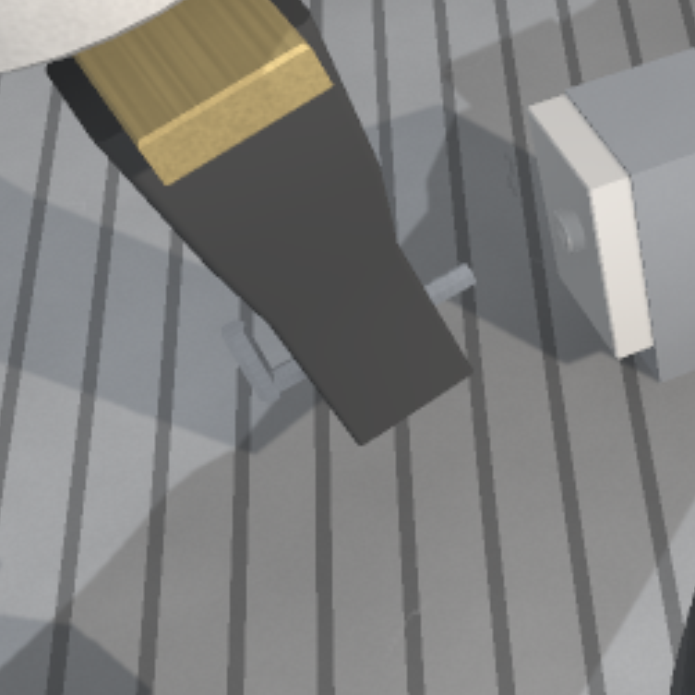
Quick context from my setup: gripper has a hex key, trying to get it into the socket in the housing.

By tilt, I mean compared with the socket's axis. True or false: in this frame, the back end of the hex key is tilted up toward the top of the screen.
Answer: False
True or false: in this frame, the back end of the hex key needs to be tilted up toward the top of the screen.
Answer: True
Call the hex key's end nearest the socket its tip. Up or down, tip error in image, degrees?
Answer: Up 9°
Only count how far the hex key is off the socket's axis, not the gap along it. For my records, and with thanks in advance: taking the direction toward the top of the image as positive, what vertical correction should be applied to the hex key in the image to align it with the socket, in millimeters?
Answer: +1.0 mm
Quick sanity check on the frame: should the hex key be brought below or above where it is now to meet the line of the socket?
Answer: Above
